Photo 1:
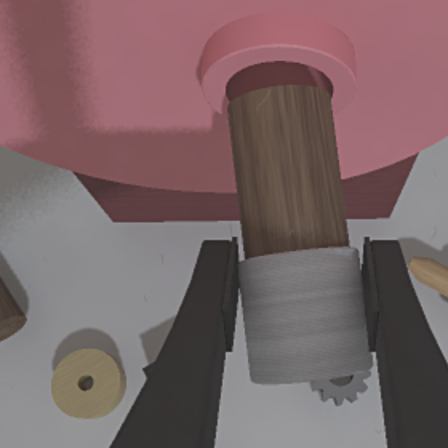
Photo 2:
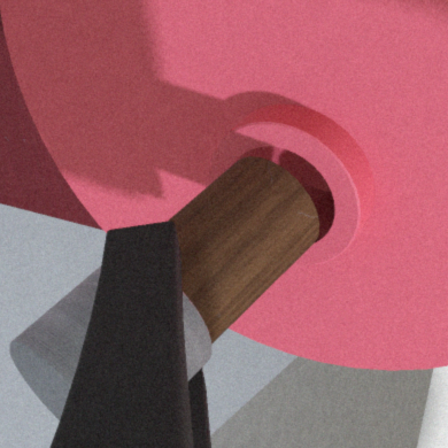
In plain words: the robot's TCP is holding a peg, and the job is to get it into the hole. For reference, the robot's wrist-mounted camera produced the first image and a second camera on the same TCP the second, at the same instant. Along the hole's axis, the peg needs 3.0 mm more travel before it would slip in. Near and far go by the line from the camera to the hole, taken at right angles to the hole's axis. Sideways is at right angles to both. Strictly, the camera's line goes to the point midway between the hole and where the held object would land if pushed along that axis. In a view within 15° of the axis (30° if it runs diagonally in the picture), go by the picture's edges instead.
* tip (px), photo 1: [279, 104]
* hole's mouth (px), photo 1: [279, 92]
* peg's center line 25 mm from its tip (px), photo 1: [291, 206]
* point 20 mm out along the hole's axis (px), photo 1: [280, 168]
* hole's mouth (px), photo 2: [280, 198]
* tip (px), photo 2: [272, 204]
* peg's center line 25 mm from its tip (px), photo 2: [198, 273]
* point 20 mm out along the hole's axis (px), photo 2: [237, 249]
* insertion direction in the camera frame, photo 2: [0.54, -0.62, 0.57]
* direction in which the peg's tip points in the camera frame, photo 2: [0.68, -0.63, 0.38]
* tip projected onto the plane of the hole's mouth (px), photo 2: [278, 197]
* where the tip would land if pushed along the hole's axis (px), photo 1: [278, 93]
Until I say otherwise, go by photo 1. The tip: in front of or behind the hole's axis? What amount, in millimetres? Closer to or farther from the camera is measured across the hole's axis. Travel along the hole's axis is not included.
0.3 mm behind
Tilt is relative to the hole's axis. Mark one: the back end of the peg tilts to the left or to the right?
right
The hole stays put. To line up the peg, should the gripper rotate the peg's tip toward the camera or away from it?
Rotate the tip 11.7° away from the camera.
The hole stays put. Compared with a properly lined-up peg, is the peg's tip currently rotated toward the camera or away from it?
The tip is rotated 11.7° toward the camera.
